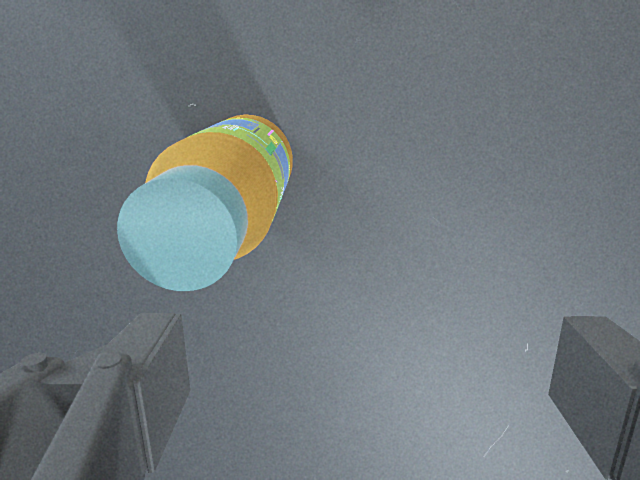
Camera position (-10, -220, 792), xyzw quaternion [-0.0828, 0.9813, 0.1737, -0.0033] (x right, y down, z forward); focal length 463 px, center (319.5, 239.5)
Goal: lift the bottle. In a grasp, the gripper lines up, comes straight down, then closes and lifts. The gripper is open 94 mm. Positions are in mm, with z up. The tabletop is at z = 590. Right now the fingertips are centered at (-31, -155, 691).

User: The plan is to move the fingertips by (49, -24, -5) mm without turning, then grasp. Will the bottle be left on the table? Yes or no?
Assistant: No

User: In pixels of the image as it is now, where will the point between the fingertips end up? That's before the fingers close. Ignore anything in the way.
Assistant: (189, 228)

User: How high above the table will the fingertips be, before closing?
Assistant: 96 mm

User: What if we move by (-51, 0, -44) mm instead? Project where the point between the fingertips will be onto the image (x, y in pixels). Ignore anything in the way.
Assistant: (501, 303)

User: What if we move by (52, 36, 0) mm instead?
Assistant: (158, 434)
